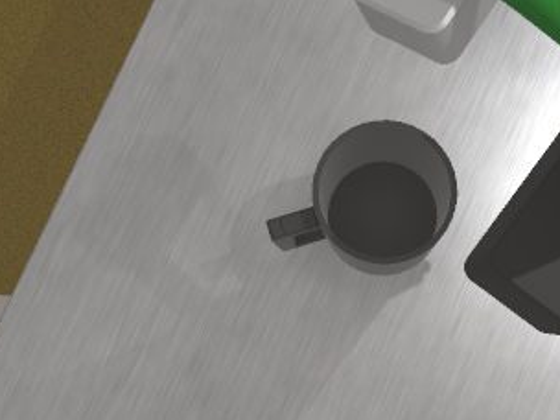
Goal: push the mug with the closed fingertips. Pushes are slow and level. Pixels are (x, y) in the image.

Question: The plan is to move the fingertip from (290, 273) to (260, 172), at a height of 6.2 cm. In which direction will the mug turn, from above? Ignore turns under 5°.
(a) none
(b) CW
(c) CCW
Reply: b
